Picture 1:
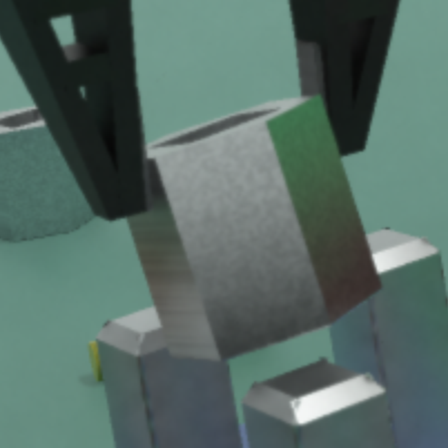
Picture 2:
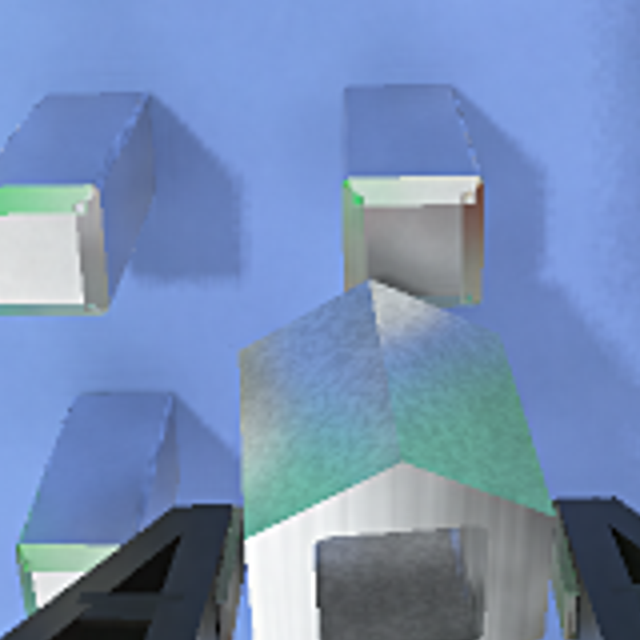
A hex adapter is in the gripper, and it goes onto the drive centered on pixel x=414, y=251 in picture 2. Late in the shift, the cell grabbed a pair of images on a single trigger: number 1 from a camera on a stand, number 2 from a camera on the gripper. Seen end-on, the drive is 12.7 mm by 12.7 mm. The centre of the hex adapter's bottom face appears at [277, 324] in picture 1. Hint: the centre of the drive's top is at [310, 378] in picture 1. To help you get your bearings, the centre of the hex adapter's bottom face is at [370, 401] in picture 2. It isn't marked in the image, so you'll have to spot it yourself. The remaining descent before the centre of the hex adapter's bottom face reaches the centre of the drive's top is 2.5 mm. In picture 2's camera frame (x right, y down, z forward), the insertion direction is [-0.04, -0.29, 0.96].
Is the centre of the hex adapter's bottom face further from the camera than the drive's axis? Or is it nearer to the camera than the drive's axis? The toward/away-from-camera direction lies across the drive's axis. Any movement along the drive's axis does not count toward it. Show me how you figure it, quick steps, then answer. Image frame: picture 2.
Picture 2: leading end at [370, 401], drive at [414, 251]
Picture 1: leading end at [277, 324], drive at [310, 378]
Let g be the gap along the axis, d the offset away from picture 2's camera, and s the offset to the right in picture 2
s ≈ -5.0 mm
In picture 2 it looks 12.9 mm out along the axis: 0.36 g + 0.93 d + 0.05 s = 12.9
In picture 1 it looks 6.9 mm out along the axis: 0.94 g + 0.28 d - 0.18 s = 6.9
Solving: g = 2.5 mm, d = 13.2 mm
Answer: further

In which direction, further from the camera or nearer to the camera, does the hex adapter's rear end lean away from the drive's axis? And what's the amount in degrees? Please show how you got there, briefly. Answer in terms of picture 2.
Leading end at [370, 401]
20 mm back along its center line: [395, 551]
If it were straight, that would be at [376, 516]
The difference has a component of 39.0 px further from the camera
At about 10.62 px/mm, that's 39.0 / 10.62 = 3.7 mm
Its rear end leans asin(3.7 / 20) = 11° that way, so its leading end points nearer to the camera
Answer: further, 11°

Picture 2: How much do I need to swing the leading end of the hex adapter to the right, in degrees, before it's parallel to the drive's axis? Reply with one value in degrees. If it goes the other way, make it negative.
3
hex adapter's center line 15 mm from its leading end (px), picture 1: [239, 205]
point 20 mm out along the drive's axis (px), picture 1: [282, 210]
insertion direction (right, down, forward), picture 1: [0.16, 0.98, 0.12]
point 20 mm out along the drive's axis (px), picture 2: [427, 345]
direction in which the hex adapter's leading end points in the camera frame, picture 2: [-0.11, -0.46, 0.88]
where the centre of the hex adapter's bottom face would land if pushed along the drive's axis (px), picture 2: [370, 388]
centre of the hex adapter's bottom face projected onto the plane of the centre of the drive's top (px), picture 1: [281, 344]

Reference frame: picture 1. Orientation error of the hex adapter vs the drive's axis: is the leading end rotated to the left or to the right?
right

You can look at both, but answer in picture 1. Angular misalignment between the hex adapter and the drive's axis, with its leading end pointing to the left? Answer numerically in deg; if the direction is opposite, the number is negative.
-9
